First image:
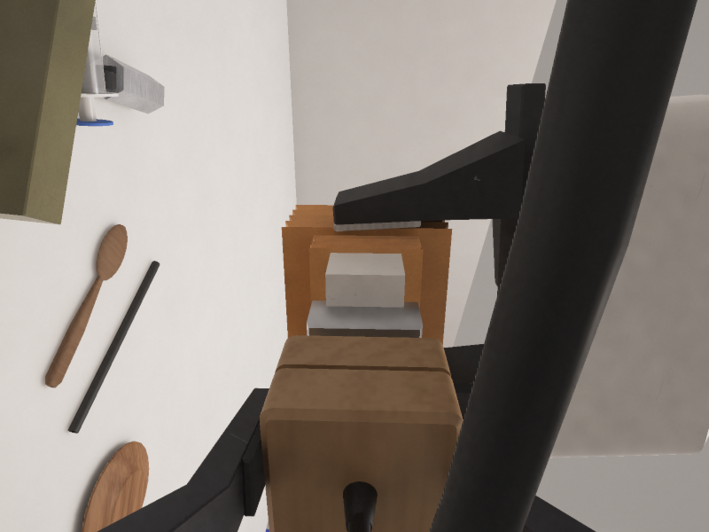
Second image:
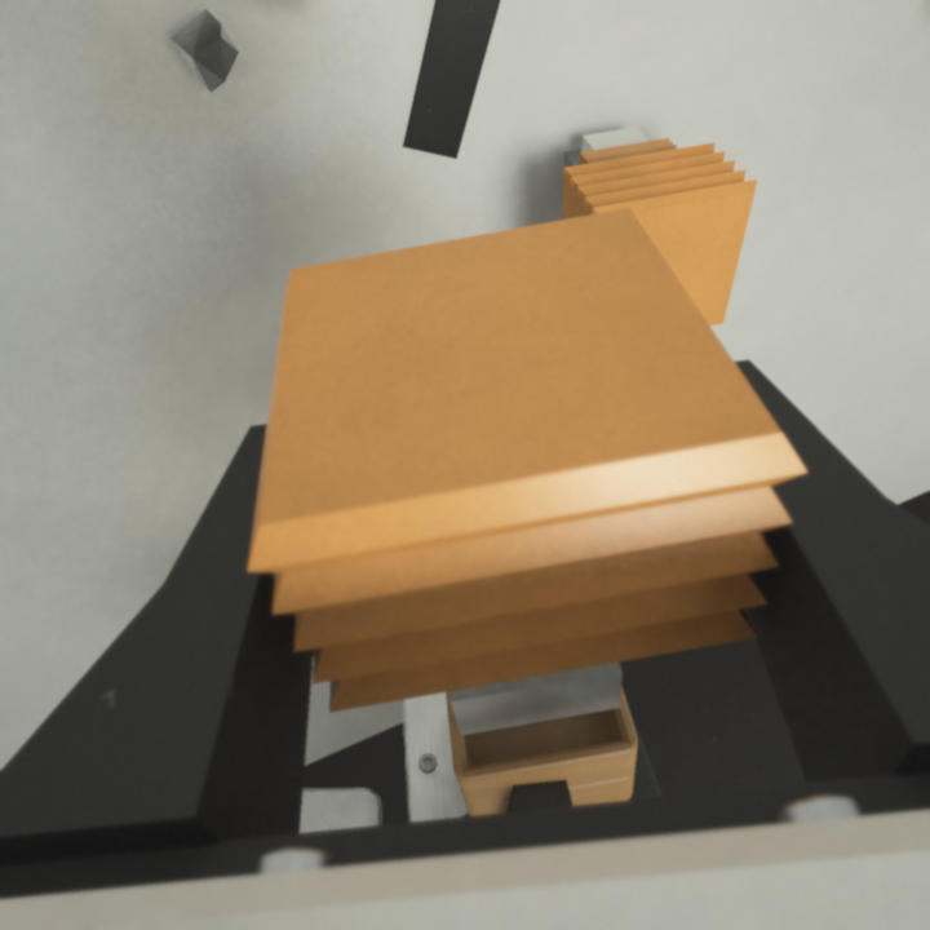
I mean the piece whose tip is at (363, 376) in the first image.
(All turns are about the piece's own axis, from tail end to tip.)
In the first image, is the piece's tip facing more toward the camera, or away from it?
Toward
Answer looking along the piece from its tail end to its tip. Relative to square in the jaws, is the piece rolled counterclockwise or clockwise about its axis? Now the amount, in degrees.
4.0° counterclockwise
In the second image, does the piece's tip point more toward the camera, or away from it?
Away
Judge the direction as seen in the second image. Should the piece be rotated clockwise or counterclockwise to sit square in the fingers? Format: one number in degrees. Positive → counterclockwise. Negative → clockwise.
-4.0
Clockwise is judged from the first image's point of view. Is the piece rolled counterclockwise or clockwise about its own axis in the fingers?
Clockwise
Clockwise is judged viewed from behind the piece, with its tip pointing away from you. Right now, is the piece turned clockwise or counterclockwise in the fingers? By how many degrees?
4.0° counterclockwise
